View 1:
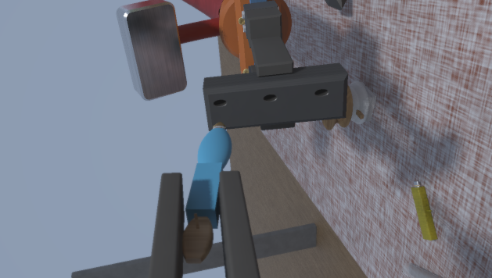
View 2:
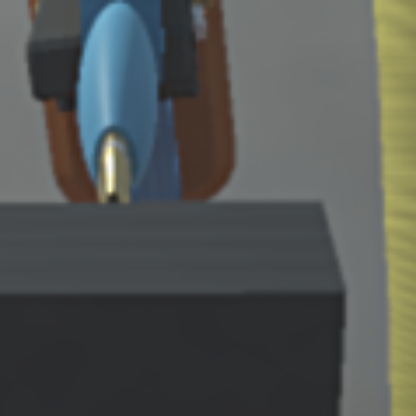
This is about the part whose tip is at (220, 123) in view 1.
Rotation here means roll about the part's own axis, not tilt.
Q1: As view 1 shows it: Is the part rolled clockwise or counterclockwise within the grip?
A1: Counterclockwise

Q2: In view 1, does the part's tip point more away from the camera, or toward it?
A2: Away
